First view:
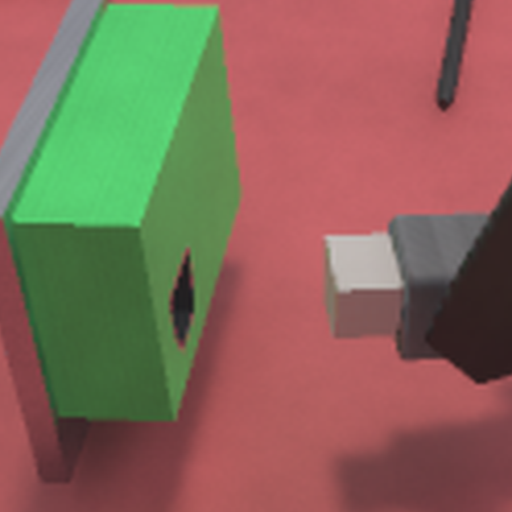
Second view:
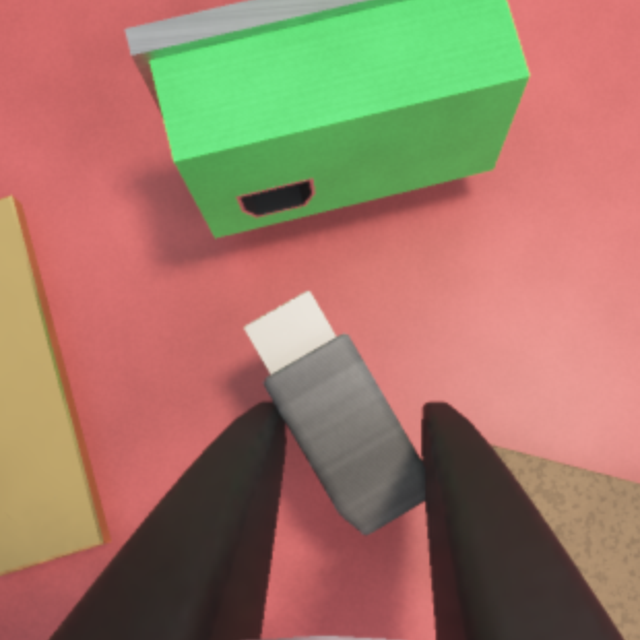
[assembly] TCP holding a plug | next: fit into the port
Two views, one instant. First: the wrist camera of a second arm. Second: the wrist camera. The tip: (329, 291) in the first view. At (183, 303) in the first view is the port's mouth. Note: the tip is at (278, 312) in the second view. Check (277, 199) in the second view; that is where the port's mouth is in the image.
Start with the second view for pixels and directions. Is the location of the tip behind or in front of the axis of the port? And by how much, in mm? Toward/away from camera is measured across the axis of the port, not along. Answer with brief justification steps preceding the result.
The second view: tip at (278, 312), port at (277, 199)
The first view: tip at (329, 291), port at (183, 303)
Let g be the gap along the axis, d the offset away from the second view's camera, and s the offset to the right in the second view
s ≈ -5.6 mm
In the second view it looks 20.7 mm out along the axis: 0.92 g + 0.4 d + 0.01 s = 20.7
In the first view it looks -2.7 mm across the axis (down is positive): 0.8 d - 0.59 s = -2.7
Solving: g = 25.8 mm, d = -7.5 mm
=> In front, 7.5 mm

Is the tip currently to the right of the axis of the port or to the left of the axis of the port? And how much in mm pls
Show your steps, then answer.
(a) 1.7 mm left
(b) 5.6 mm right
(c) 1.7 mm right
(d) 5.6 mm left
Tip at (278, 312), port at (277, 199)
Gap along the axis ≈ 25.9 mm
Pushed straight in, it lands at (247, 191)
Its miss has a component of 27.4 px to the left
Scale that way ≈ 4.88 px/mm
Offset = 27.4 / 4.88 = 5.6 mm
=> d

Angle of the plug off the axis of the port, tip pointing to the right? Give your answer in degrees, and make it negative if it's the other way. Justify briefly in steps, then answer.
Tip at (278, 312)
30 mm back along its center line: (355, 444)
If it were straight, that would be at (315, 460)
The difference has a component of 42.3 px to the right
At about 5.16 px/mm, that's 42.3 / 5.16 = 8.2 mm
Its rear end leans asin(8.2 / 30) = 16° that way, so its tip points to the left
=> -16

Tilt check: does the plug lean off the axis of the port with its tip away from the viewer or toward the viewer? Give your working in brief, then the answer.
If it were straight, the plug would be seen about 74° from end-on
It's seen about 80° from end-on
Its rear end leans 80 - 74 = 6° away from the viewer, so its tip points toward the viewer
=> Toward

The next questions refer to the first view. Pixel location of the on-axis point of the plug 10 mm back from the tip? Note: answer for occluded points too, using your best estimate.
(391, 288)

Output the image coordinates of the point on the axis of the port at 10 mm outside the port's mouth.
(242, 305)

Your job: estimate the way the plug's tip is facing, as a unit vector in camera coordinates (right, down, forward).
[-0.98, 0.08, -0.16]

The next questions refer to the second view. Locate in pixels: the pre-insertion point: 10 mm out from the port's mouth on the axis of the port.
(289, 244)

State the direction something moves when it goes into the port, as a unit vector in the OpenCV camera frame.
[-0.25, -0.96, 0.12]

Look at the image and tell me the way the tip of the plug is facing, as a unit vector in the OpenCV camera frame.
[-0.50, -0.86, 0.00]

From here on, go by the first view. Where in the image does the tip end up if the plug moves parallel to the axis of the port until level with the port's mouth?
(170, 285)

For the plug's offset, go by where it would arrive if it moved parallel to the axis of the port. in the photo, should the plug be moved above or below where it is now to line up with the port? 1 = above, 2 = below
2

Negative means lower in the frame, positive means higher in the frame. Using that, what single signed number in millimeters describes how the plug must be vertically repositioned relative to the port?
-2.7 mm
